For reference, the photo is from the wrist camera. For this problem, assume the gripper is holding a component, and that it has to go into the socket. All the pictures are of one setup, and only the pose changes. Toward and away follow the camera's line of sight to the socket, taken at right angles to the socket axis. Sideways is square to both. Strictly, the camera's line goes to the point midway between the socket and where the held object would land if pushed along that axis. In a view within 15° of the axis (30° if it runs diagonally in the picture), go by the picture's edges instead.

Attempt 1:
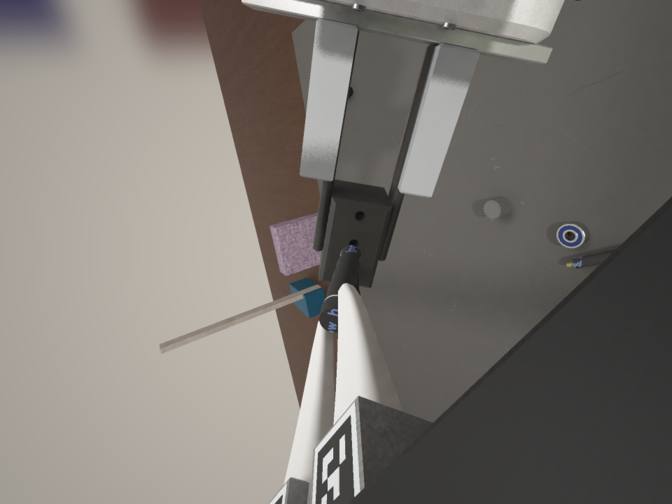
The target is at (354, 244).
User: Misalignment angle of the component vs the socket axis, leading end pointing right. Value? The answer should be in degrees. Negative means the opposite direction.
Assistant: 7.6

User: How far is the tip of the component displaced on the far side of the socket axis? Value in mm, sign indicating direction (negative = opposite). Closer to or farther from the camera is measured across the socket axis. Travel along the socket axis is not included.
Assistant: -1

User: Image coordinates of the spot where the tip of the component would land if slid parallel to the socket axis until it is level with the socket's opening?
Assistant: (352, 243)

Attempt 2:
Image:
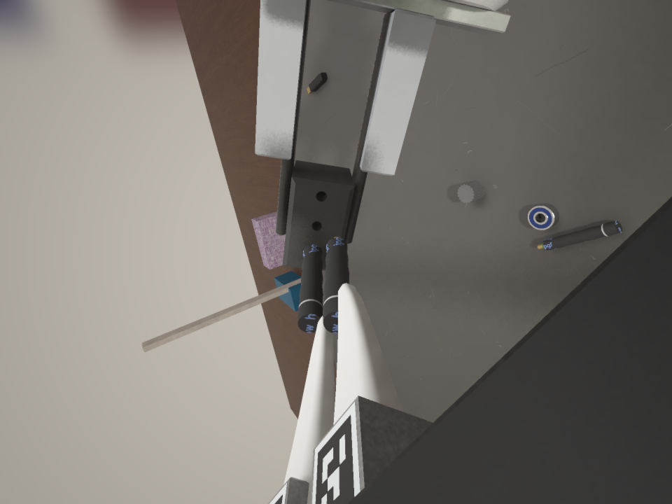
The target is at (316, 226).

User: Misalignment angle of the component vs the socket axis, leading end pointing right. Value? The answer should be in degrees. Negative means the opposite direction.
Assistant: 2.5

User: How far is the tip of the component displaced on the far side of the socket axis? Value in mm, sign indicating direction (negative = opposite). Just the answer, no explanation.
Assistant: 6

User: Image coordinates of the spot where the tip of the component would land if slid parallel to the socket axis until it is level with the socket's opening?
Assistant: (336, 235)

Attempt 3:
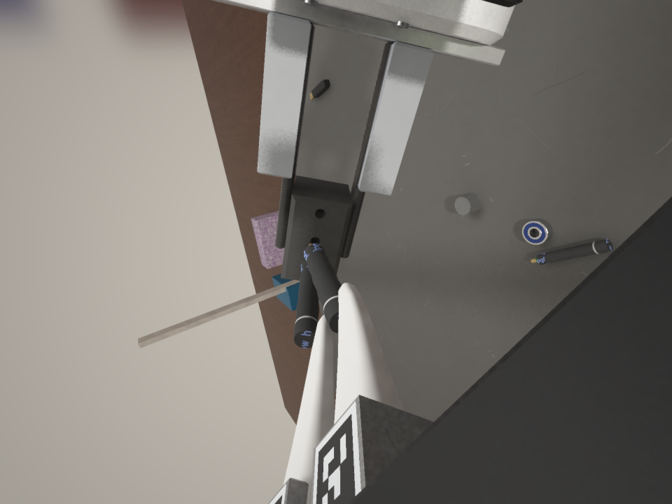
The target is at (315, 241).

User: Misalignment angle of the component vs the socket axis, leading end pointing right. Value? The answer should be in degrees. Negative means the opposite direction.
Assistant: -11.2

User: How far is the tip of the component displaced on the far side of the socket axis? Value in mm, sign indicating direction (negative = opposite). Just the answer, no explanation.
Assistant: 0

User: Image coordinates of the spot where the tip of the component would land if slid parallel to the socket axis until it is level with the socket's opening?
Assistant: (311, 240)

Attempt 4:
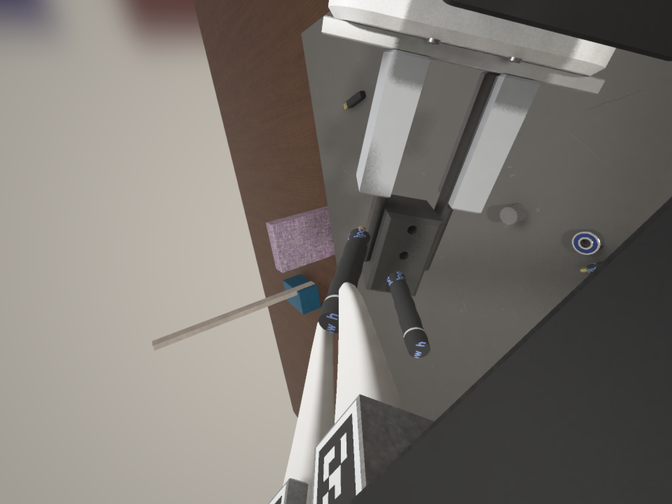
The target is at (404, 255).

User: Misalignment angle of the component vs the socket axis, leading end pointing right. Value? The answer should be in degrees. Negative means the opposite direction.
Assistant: 15.3

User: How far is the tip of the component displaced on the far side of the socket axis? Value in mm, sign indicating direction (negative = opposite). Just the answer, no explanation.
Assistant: -28

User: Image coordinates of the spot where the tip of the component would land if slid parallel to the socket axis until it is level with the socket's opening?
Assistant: (360, 219)

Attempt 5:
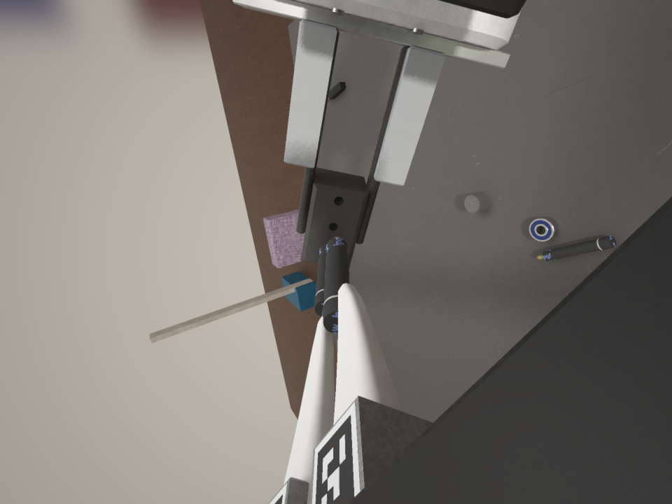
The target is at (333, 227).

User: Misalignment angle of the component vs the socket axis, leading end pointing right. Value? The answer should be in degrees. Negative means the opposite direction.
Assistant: -0.1

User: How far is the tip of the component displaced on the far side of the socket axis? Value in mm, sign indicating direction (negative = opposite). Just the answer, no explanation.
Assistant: -4

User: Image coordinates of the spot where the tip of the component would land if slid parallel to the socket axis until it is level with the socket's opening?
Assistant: (336, 221)

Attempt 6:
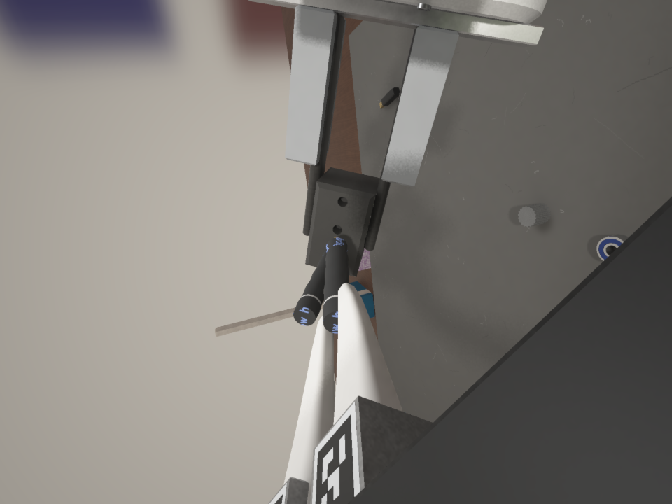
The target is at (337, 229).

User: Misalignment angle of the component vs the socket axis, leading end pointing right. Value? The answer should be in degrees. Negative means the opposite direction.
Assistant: -11.1

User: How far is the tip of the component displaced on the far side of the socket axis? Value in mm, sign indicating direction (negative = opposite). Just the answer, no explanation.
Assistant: 0

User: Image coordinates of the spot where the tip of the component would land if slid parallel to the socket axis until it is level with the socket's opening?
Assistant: (340, 231)

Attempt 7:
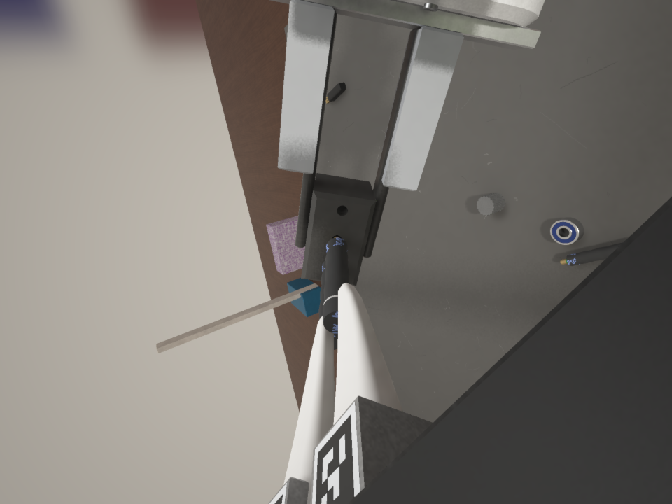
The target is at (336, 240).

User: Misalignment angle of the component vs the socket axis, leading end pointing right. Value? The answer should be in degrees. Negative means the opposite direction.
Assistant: 0.0

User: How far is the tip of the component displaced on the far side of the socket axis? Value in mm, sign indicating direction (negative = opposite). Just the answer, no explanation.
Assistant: 0

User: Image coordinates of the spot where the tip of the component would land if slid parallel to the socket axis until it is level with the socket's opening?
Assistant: (336, 240)

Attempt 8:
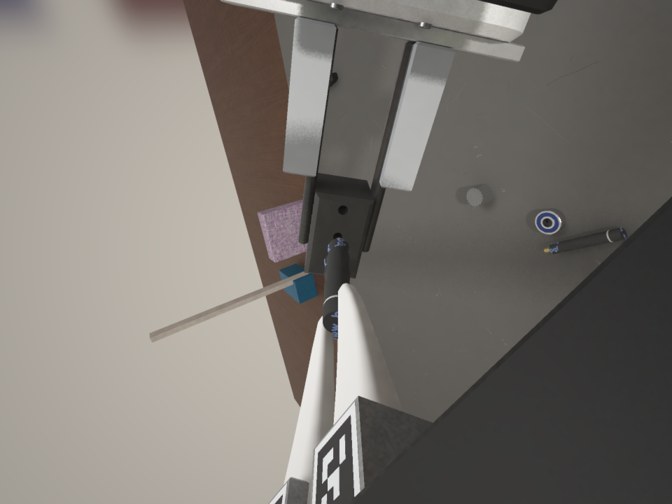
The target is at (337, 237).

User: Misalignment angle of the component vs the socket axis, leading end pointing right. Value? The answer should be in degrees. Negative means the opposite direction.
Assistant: 2.5

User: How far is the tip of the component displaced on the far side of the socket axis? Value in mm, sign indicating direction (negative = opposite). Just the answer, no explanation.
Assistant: -4

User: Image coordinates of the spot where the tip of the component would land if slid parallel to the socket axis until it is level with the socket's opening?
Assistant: (337, 230)
